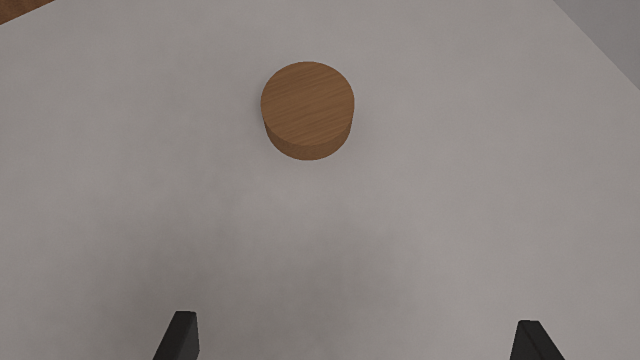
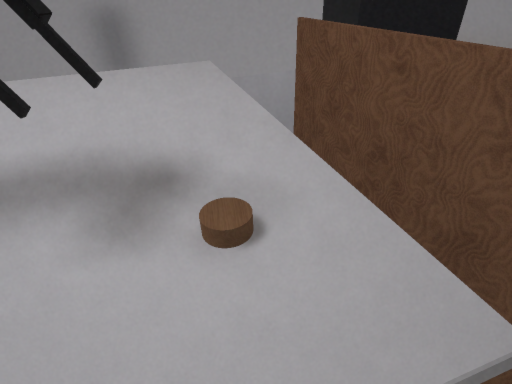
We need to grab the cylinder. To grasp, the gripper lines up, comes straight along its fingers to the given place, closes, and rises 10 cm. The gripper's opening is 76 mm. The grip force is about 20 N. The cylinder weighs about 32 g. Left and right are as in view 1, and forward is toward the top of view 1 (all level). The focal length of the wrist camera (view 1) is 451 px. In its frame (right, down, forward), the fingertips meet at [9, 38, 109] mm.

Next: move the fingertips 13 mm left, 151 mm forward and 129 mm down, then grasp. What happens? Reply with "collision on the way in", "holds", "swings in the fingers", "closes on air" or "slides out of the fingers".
holds

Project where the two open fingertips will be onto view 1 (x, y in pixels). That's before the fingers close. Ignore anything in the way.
[249, 74] and [372, 78]
